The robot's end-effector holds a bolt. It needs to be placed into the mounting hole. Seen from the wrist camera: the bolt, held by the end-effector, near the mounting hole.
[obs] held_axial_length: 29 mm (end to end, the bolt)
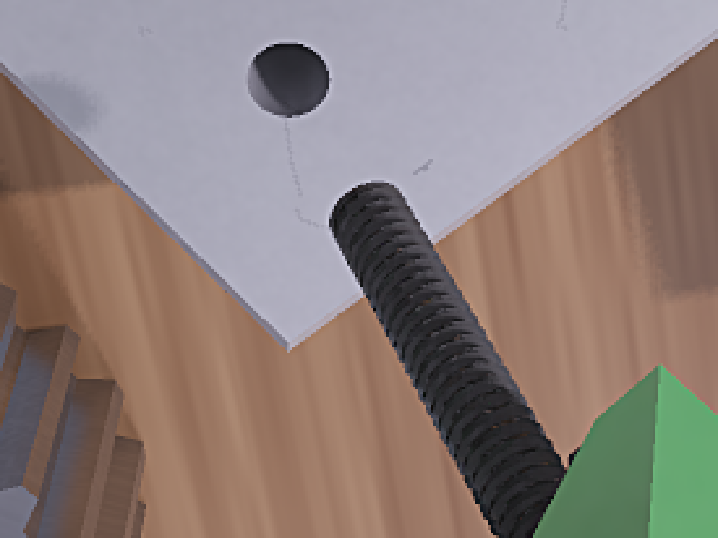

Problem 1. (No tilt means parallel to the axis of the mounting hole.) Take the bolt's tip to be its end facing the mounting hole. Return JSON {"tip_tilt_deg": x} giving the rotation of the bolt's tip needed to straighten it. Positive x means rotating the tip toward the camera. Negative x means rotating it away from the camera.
{"tip_tilt_deg": -10}
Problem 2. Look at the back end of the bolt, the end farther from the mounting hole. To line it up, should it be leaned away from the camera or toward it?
Toward it
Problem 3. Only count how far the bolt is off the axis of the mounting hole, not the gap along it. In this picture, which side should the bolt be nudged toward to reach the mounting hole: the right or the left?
It should be nudged toward the left.
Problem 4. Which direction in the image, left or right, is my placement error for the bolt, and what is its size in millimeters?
Right, 4 mm
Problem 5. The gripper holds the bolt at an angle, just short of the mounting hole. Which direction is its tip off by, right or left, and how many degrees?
Left, 22 degrees
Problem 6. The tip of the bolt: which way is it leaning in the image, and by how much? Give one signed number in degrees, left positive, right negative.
22°
